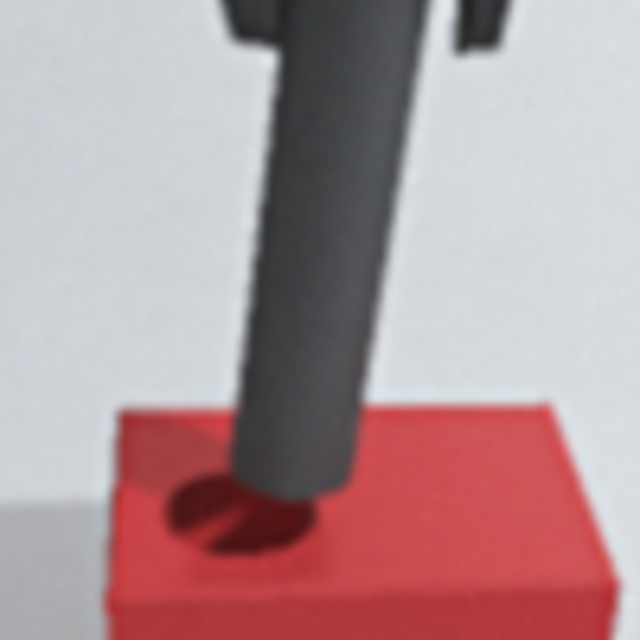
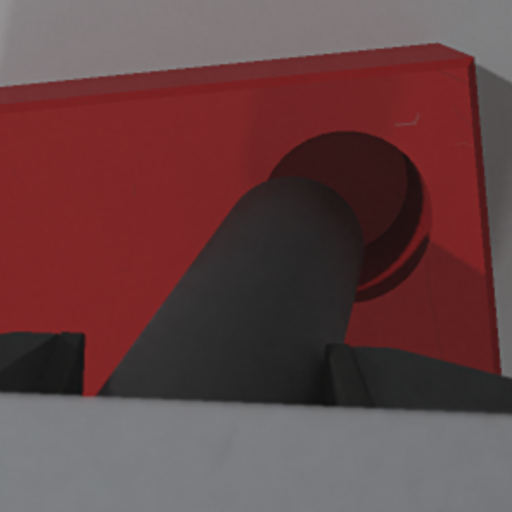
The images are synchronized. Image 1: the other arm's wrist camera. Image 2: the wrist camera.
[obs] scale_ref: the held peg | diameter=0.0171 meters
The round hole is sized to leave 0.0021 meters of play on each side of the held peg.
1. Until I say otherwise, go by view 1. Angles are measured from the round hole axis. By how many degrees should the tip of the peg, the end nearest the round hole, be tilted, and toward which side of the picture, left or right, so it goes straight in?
6.5° to the right
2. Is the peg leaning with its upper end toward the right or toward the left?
Its upper end is leaning toward the right.
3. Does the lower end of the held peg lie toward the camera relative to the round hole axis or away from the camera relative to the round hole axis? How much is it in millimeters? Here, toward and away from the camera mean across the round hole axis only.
2.3 mm away
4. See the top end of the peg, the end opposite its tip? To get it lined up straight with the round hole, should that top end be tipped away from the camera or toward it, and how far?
Toward the camera, 2.0 degrees.
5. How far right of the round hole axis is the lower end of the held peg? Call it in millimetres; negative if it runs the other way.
6.7
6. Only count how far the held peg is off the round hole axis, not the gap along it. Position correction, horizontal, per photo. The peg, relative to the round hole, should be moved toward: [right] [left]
Left
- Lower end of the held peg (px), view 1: (290, 465)
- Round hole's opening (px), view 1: (240, 511)
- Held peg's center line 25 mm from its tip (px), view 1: (315, 294)
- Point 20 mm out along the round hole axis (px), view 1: (239, 380)
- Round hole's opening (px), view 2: (345, 217)
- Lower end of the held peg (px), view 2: (292, 247)
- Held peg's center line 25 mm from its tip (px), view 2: (268, 298)
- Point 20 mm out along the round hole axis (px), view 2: (354, 245)
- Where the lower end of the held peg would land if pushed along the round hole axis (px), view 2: (291, 239)
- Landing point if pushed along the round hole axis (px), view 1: (290, 502)
